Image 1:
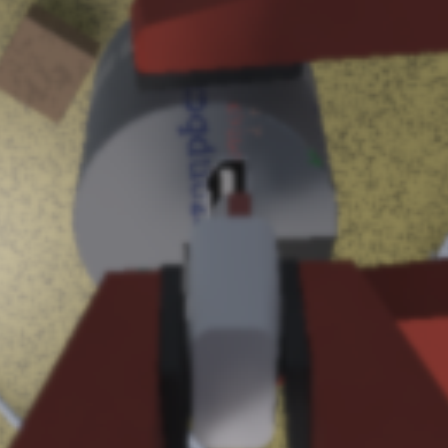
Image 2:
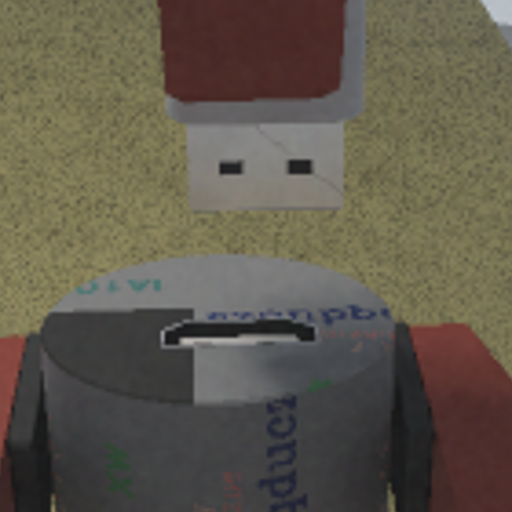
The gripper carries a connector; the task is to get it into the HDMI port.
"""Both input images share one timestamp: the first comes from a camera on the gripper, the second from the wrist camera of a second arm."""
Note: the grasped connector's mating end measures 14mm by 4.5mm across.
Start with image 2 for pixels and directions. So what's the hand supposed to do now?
Roll the connector 3° counterclockwise, as seen from its tail end. Move the connector 2.8 mm left. Then push it straight in.

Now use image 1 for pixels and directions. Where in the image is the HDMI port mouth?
[228, 211]

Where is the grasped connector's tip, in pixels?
[230, 243]

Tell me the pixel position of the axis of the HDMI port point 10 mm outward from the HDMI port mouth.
[229, 249]

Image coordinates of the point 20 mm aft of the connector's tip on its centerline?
[232, 334]

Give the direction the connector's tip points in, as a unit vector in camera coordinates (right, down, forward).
[-0.02, -0.55, 0.83]

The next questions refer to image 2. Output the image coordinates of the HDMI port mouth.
[239, 332]

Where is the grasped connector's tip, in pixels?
[266, 203]

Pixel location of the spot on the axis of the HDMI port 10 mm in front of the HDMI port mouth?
[237, 236]

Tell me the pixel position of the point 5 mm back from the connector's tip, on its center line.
[265, 152]

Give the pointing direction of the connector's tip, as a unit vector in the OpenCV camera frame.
[0.03, 0.90, 0.44]

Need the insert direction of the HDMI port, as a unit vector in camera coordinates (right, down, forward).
[0.03, 0.89, 0.44]

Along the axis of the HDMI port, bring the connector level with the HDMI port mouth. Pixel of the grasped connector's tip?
[267, 332]

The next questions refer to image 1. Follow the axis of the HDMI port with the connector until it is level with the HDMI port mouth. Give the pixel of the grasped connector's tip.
[228, 192]
